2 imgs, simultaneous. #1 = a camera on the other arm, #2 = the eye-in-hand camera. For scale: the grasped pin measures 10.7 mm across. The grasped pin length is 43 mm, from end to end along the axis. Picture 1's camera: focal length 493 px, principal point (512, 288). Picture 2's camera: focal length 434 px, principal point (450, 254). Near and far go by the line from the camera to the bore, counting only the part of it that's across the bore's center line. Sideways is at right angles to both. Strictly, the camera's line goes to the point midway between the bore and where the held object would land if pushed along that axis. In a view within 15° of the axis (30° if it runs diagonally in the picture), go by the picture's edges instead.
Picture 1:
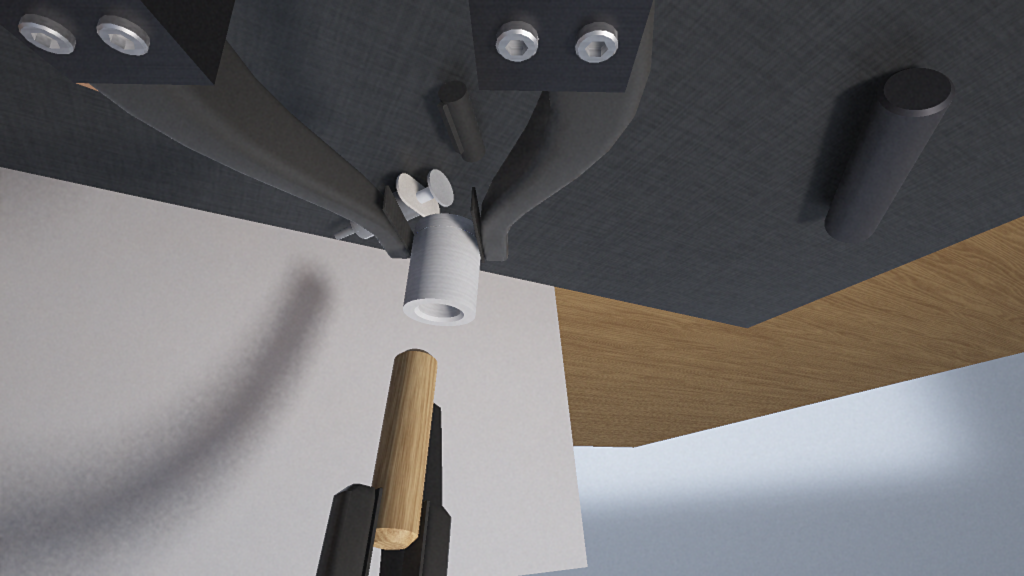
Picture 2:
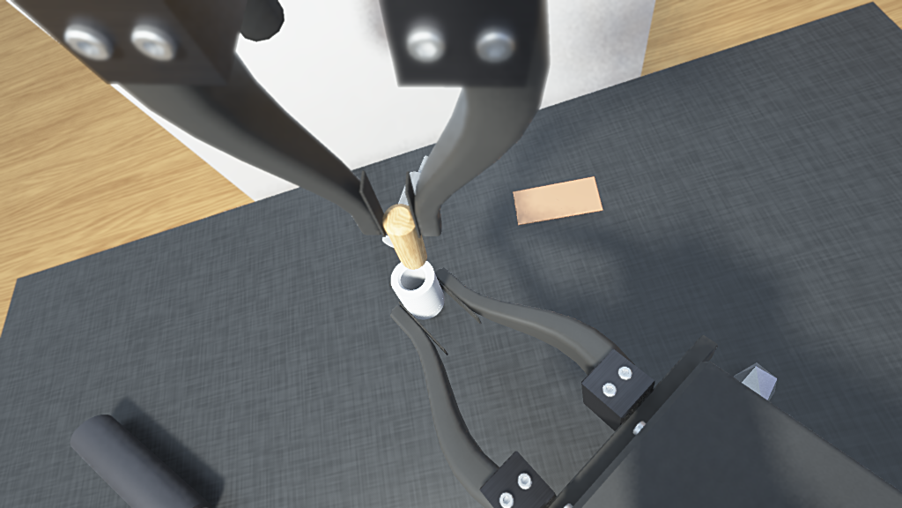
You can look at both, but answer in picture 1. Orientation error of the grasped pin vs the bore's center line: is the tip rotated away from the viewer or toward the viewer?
away
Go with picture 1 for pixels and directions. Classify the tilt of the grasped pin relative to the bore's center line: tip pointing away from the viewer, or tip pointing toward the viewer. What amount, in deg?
15° away
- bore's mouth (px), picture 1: (439, 313)
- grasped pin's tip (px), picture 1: (416, 356)
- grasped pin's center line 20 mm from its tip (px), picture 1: (405, 432)
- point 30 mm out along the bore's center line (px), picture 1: (425, 431)
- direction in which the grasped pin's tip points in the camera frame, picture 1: [0.00, -0.77, 0.64]
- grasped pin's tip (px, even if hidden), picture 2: (414, 258)
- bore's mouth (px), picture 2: (412, 277)
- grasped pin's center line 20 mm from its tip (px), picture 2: (408, 241)
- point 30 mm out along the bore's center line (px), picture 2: (392, 240)
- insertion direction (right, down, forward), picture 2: [0.16, 0.49, 0.85]
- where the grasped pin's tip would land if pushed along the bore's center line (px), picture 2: (420, 271)
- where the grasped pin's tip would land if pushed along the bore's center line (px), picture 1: (422, 311)
